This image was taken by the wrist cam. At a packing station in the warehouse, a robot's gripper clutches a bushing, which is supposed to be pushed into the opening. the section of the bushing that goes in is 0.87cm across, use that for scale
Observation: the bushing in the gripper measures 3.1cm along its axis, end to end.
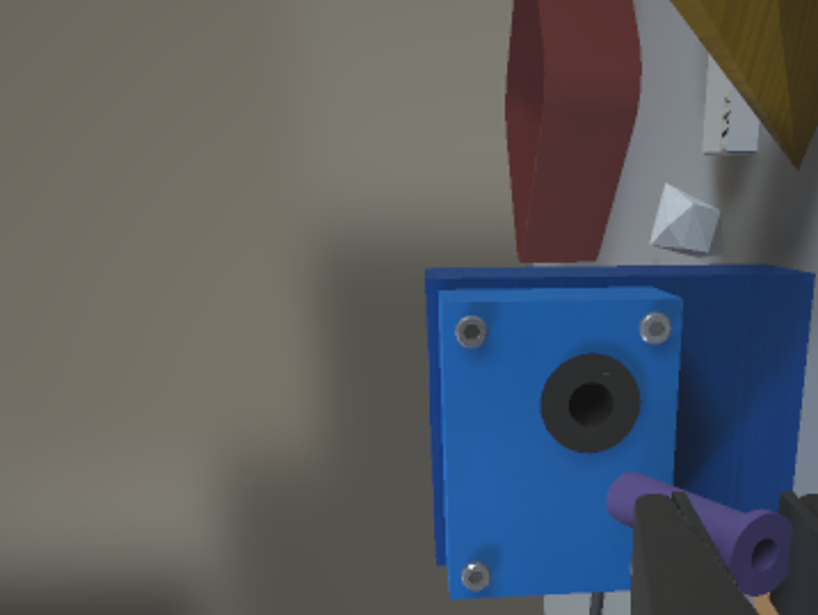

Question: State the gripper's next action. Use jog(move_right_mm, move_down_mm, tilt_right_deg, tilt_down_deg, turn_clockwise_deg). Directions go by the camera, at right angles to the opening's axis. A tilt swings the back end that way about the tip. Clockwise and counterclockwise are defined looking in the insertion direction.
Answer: jog(-0.1, -8.1, -22, 2, 0)
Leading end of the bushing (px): [628, 497]
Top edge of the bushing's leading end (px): [628, 472]
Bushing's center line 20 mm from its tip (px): [708, 531]
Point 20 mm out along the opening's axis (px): [613, 430]
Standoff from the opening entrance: 32.7 mm
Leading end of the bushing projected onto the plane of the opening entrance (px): [590, 444]
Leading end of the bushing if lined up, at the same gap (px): [630, 449]
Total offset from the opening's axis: 8.1 mm
